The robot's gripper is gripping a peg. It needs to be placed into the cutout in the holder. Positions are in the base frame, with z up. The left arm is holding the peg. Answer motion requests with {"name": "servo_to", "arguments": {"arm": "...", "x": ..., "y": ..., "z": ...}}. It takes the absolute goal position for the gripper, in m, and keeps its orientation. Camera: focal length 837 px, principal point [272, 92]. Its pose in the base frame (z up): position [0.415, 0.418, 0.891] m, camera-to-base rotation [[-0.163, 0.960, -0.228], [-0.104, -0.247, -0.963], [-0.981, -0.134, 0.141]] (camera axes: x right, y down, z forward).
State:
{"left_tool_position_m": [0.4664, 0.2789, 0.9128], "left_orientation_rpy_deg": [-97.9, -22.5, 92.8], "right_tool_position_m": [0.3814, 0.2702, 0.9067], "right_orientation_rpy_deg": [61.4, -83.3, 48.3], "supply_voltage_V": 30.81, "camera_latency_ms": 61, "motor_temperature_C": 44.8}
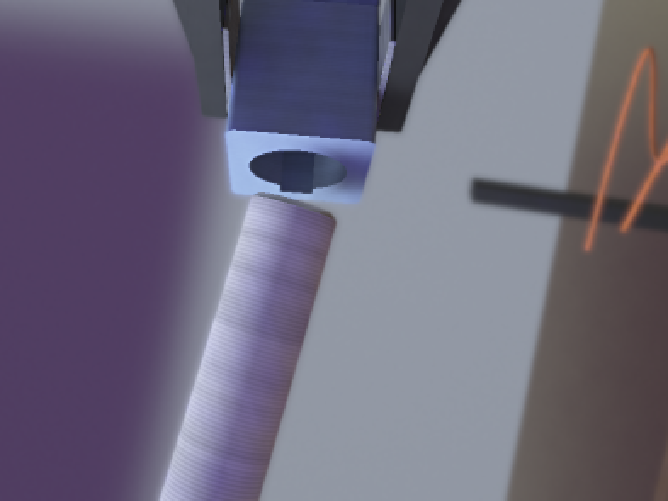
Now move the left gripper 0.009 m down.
{"name": "servo_to", "arguments": {"arm": "left", "x": 0.4664, "y": 0.2789, "z": 0.9038}}

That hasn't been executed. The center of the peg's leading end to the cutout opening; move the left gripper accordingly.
{"name": "servo_to", "arguments": {"arm": "left", "x": 0.4604, "y": 0.2753, "z": 0.9137}}
